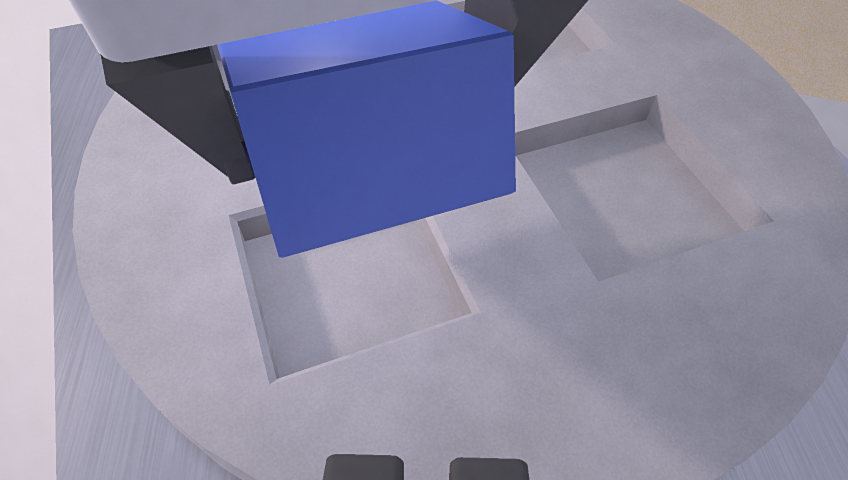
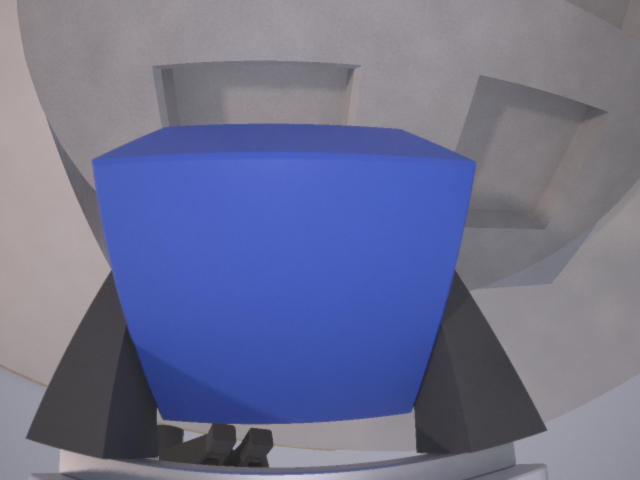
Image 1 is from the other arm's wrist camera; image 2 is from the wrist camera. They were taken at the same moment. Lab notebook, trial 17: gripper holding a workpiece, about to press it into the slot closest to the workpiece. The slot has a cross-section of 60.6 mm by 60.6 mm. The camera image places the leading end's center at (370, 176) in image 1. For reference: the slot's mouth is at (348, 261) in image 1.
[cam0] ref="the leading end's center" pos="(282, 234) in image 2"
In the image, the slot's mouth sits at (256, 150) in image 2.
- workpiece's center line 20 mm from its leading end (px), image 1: (358, 104)
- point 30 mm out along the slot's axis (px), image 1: (338, 201)
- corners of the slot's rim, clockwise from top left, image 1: (235, 217), (404, 172), (472, 309), (275, 376)
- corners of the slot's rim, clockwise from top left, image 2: (158, 71), (355, 70), (334, 216), (185, 215)
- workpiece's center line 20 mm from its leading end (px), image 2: (283, 272)
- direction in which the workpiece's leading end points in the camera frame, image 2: [-0.11, -0.42, 0.90]
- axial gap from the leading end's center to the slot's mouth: 38 mm
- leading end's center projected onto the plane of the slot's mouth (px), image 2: (283, 155)
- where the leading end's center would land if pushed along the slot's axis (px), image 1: (377, 257)
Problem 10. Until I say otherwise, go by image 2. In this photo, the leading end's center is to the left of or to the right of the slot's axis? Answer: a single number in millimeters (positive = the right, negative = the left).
9
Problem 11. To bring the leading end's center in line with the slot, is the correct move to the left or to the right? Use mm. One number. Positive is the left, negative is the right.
9
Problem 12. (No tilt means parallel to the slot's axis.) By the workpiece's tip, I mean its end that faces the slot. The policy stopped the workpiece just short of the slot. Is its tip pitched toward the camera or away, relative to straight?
Its tip is pitched away from the camera.
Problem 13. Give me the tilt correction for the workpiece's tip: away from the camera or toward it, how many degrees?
Toward the camera, 21°
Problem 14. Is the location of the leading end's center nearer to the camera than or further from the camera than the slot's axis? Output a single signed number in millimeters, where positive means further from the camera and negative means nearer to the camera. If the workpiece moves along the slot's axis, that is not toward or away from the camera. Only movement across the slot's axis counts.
1
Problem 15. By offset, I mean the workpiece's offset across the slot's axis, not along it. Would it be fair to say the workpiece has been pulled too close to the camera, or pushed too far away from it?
pushed
